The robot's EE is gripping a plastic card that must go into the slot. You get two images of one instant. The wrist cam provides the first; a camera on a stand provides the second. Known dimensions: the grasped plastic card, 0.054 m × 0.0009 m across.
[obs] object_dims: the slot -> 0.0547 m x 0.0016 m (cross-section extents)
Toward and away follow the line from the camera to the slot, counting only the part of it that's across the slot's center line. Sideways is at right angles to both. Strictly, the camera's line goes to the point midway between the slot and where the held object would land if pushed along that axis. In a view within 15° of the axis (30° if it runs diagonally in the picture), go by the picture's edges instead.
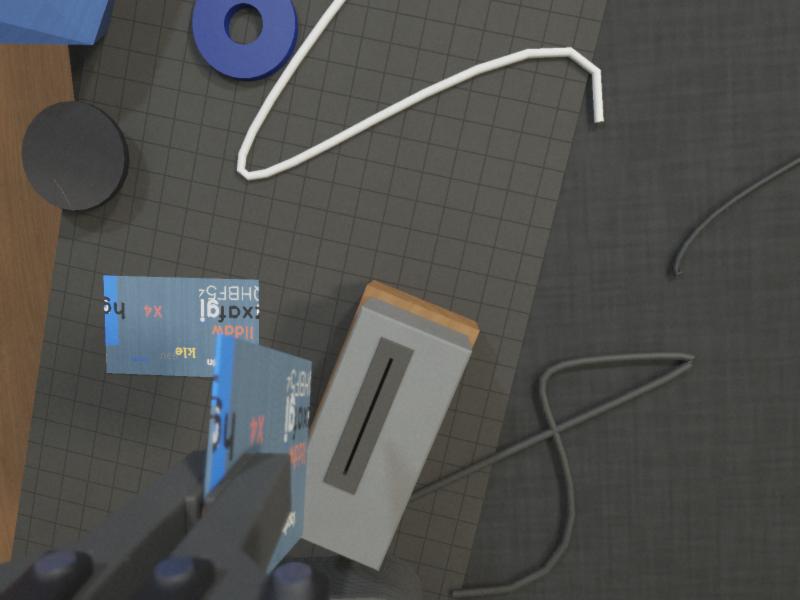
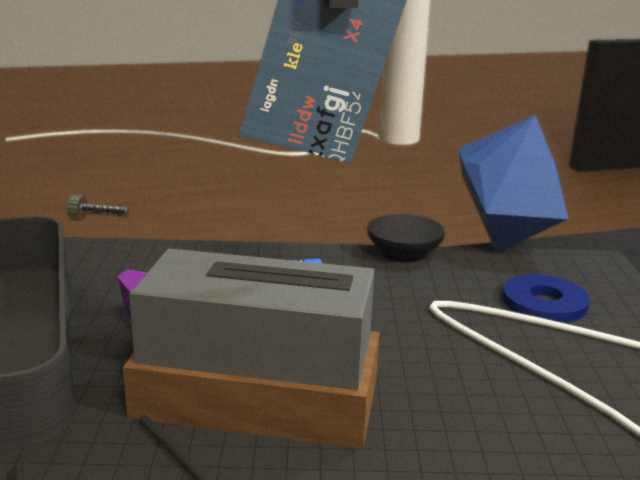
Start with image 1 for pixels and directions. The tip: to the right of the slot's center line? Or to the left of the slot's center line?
Left
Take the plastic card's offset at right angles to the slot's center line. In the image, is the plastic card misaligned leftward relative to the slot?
Yes
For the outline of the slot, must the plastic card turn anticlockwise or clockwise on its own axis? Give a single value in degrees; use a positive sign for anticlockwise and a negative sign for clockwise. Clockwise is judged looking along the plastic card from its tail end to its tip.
-21
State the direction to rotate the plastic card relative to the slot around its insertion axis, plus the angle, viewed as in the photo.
clockwise, 21°
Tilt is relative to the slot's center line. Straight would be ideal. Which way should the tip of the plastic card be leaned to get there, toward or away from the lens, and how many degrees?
Toward the lens, 15°
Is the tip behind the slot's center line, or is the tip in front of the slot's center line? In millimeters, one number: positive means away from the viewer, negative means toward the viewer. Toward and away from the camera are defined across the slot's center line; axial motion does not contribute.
-2.4
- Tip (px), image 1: (306, 446)
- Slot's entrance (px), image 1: (367, 417)
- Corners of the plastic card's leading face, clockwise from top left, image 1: (309, 365), (311, 365), (303, 530), (300, 530)
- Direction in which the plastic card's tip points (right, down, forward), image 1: [0.04, 0.18, 0.98]
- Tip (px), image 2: (295, 149)
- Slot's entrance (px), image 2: (280, 274)
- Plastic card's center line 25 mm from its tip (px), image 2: (312, 97)
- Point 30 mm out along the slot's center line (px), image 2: (280, 215)
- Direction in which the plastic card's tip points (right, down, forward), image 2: [-0.30, 0.89, 0.35]
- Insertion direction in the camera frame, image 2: [-0.03, 0.92, 0.40]
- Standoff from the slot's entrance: 56.7 mm
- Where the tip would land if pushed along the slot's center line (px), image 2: (294, 261)
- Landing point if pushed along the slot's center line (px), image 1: (337, 396)
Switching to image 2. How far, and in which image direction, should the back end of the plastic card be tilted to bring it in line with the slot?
16° to the left
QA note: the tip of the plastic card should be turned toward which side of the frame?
Right
